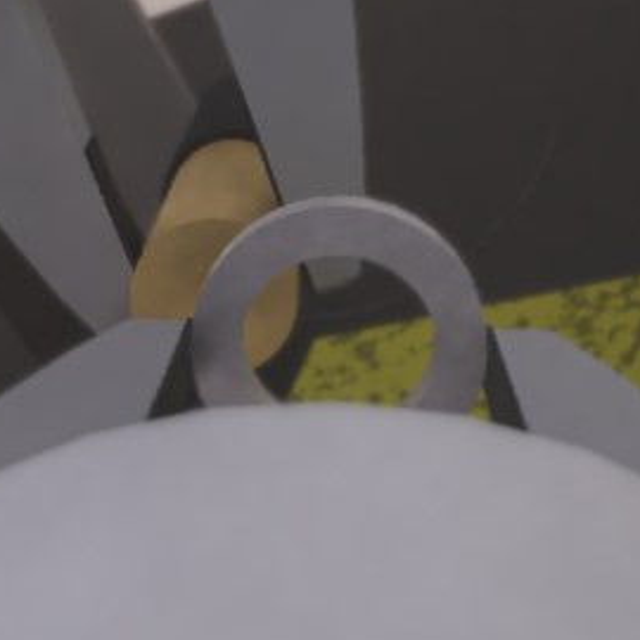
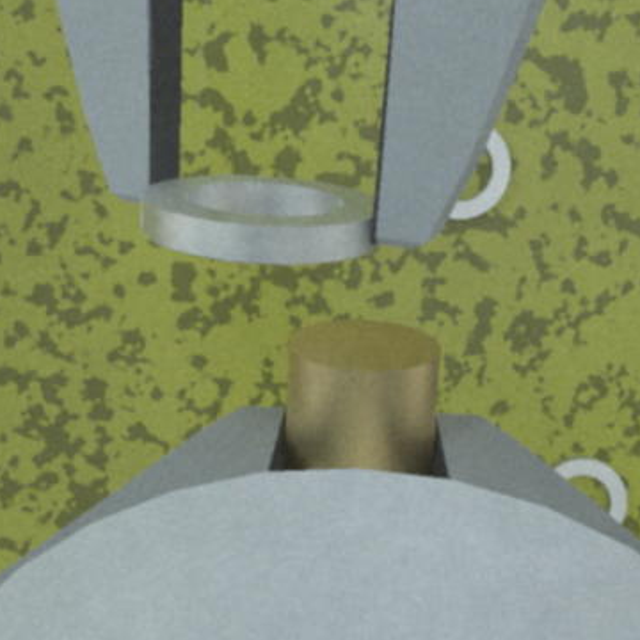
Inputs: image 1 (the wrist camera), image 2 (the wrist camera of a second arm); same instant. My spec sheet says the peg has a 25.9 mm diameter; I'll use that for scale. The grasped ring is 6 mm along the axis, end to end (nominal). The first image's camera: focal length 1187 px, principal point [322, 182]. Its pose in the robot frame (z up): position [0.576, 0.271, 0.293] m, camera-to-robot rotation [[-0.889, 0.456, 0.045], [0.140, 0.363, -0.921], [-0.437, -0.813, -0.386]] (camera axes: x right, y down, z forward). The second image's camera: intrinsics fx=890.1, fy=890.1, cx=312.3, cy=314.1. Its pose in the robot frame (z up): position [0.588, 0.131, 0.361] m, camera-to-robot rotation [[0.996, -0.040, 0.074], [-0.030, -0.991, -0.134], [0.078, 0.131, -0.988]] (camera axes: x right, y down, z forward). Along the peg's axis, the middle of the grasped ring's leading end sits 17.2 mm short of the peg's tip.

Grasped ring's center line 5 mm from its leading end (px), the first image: [338, 347]
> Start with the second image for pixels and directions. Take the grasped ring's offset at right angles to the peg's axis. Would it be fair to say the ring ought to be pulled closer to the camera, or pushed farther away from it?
pulled
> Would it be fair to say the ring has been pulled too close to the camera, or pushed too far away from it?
pushed
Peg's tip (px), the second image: [363, 343]
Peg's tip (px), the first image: [213, 299]
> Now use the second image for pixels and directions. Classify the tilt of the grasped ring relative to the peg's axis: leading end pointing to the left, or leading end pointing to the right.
Left
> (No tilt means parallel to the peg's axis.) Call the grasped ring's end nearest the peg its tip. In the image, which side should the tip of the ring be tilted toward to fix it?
Right
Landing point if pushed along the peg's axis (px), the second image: [261, 328]
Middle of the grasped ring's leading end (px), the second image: [262, 232]
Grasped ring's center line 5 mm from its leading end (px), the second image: [264, 203]
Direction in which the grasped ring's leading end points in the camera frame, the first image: [0.02, -0.23, 0.97]
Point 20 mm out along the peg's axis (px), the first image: [204, 346]
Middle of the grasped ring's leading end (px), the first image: [339, 334]
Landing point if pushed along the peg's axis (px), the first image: [335, 295]
